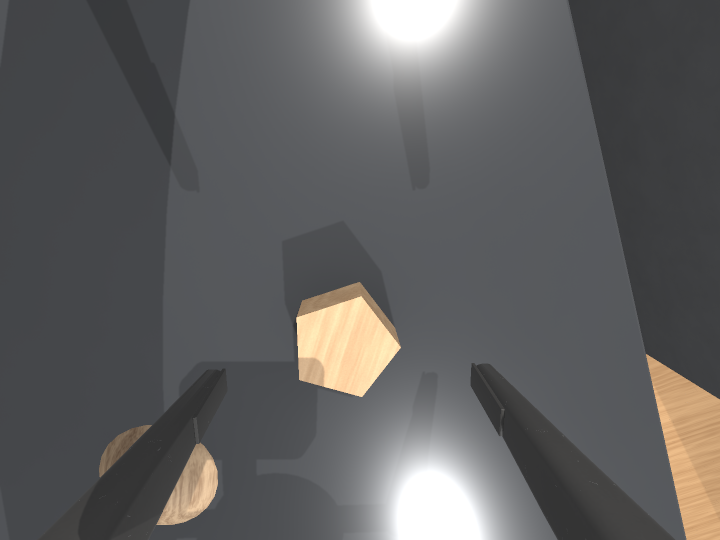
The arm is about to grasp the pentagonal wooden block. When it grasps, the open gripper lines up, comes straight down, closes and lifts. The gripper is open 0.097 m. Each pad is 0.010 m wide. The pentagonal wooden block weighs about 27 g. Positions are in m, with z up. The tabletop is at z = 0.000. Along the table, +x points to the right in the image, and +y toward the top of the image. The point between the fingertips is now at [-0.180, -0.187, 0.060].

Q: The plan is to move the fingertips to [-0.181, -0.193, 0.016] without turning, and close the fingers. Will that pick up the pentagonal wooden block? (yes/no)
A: yes
